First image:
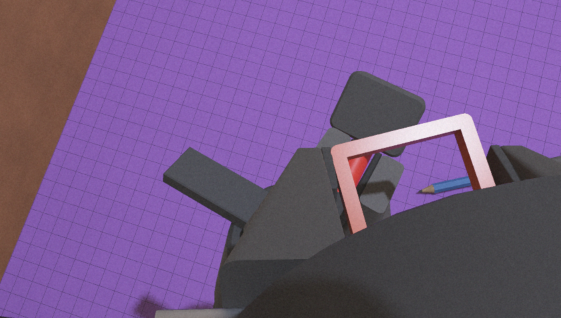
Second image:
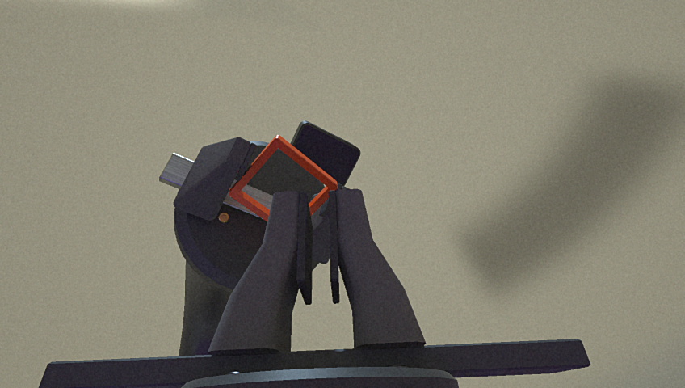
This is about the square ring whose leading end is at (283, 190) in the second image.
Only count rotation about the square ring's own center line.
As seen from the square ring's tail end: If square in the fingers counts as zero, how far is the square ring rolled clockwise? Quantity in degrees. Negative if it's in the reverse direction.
-13
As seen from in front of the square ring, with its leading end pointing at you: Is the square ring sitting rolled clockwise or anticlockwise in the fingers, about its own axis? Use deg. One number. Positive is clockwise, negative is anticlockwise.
13
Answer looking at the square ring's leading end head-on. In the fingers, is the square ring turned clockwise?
yes
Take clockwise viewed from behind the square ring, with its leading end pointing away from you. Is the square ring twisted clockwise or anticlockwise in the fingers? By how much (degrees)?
anticlockwise, 13°
